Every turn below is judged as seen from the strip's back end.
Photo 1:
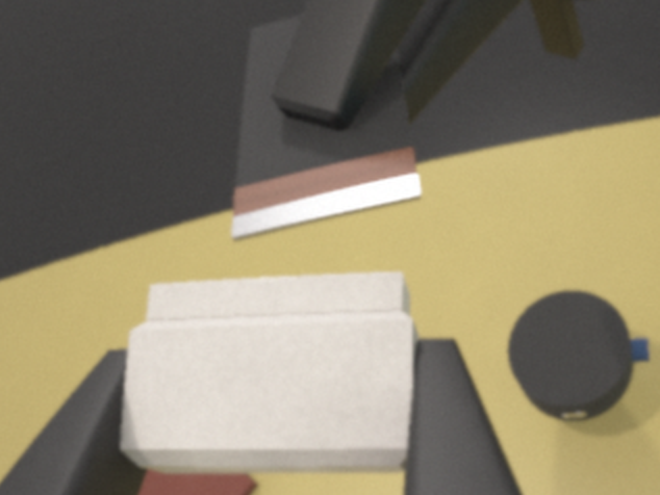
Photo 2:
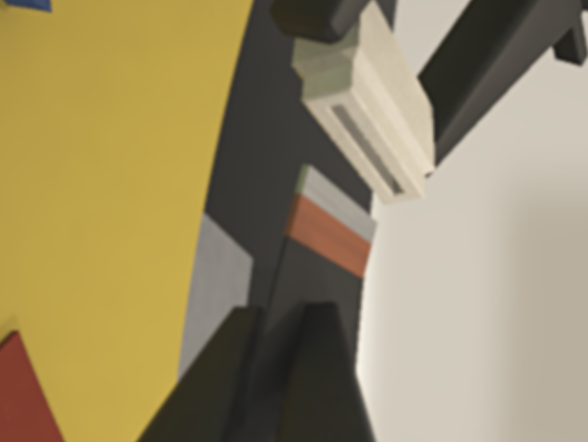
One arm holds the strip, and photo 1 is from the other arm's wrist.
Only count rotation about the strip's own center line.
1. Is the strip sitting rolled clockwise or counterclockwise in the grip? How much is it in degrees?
11 deg counterclockwise

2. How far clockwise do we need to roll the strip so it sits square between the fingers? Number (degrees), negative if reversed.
11
